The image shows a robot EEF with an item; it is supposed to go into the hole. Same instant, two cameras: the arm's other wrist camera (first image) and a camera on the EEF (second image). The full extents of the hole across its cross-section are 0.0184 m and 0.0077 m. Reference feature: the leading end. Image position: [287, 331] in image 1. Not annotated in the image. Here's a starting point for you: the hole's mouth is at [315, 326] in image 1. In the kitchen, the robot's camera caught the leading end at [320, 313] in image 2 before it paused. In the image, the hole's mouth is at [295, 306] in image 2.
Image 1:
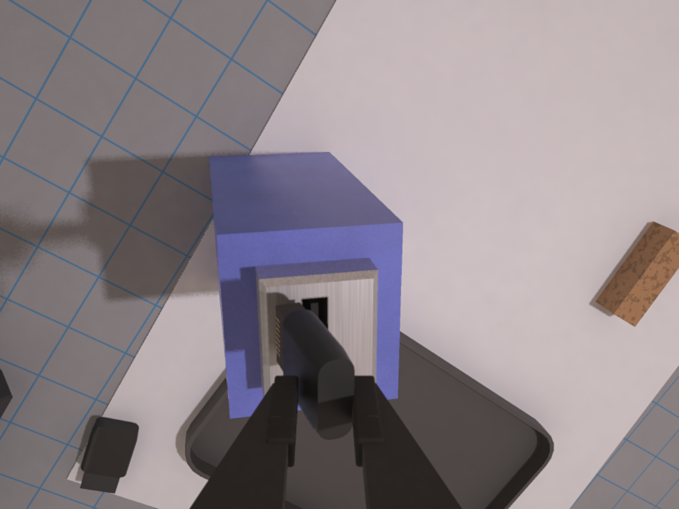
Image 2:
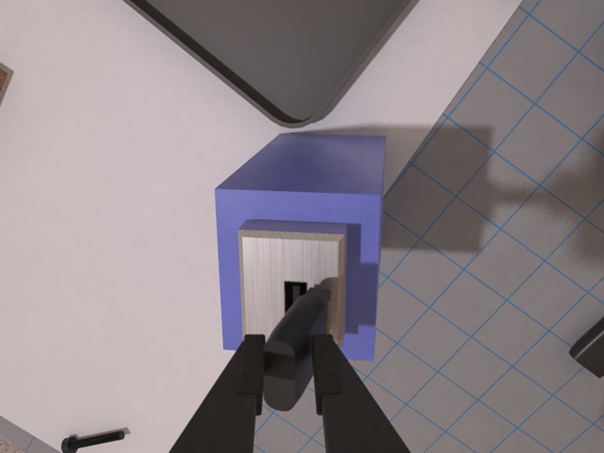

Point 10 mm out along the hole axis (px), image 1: [321, 341]
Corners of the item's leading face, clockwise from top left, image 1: [275, 305], [299, 301], [299, 357], [276, 361]
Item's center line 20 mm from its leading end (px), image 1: [310, 363]
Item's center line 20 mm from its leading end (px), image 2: [301, 342]
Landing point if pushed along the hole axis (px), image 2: [321, 309]
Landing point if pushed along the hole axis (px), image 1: [286, 327]

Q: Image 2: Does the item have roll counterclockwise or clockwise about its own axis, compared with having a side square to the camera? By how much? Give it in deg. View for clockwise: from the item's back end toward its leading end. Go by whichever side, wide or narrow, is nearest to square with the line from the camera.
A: 27° counterclockwise

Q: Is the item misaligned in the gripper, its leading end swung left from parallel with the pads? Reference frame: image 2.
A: No

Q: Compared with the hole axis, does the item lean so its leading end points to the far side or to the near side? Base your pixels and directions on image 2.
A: Near side

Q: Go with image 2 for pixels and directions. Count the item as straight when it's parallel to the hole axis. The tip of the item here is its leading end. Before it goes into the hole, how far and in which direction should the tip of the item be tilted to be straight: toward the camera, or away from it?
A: 3° away from the camera

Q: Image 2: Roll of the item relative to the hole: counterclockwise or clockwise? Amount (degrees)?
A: 1° clockwise

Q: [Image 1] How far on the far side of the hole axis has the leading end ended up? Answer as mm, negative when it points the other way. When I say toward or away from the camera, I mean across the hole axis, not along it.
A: -2.7

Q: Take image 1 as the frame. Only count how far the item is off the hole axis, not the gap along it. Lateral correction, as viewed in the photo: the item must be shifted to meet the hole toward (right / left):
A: Right
